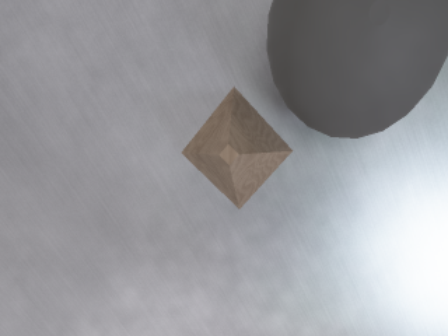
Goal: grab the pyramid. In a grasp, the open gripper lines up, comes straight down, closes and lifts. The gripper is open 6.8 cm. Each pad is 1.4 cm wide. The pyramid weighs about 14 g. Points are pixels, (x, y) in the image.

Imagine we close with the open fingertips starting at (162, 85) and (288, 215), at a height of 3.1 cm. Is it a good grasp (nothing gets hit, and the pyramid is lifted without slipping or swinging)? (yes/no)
yes
